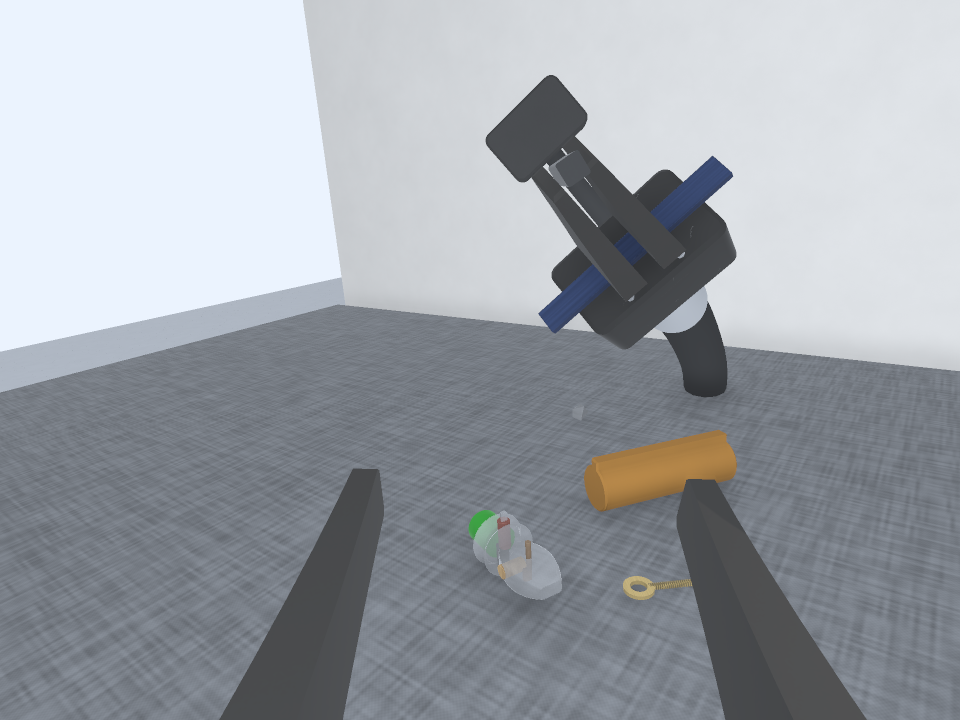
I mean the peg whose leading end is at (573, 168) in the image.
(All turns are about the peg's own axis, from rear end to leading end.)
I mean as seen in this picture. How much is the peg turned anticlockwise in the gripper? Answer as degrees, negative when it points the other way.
-10
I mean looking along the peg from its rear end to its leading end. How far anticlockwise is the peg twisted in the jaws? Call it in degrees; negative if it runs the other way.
10
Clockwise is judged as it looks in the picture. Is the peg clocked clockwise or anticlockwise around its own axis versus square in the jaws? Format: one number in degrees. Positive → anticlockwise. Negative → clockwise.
-10
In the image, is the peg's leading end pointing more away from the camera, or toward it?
Toward
